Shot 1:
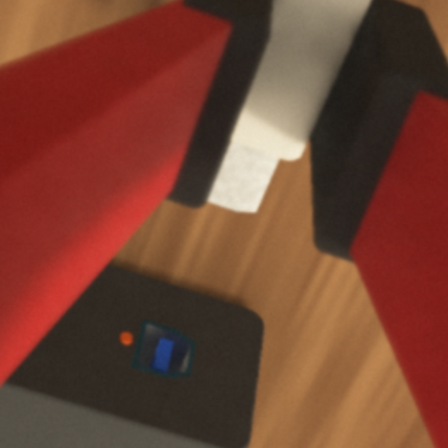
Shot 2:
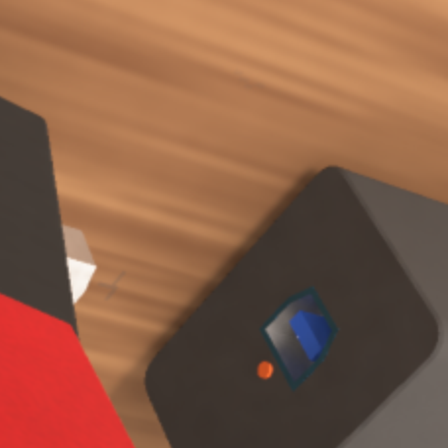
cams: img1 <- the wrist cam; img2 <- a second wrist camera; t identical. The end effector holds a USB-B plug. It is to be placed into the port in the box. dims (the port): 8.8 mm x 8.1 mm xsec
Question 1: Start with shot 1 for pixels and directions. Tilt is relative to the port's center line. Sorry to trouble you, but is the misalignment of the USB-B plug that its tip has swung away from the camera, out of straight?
No

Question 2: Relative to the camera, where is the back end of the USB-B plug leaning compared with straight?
Away from the camera

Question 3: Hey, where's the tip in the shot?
[234, 194]

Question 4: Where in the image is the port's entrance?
[165, 351]

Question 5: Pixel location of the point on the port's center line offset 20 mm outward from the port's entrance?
[201, 267]

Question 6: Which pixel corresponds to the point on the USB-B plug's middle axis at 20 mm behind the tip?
[279, 86]

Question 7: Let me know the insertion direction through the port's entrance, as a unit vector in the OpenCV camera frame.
[-0.34, 0.80, 0.49]

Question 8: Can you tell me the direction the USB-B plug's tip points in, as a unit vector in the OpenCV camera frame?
[-0.34, 0.82, 0.46]

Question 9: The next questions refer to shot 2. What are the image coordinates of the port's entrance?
[300, 334]

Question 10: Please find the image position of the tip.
[71, 271]

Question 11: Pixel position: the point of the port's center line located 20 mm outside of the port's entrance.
[177, 301]

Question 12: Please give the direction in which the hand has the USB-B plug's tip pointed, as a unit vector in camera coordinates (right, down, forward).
[0.85, 0.27, 0.46]

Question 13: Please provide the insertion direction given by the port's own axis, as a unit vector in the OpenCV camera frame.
[0.84, 0.24, 0.49]

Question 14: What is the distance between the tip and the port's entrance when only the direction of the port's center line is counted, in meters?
0.0358

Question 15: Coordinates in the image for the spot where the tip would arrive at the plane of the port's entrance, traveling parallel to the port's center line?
[301, 332]

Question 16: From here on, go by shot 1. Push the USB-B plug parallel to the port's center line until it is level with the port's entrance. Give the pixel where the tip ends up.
[166, 351]
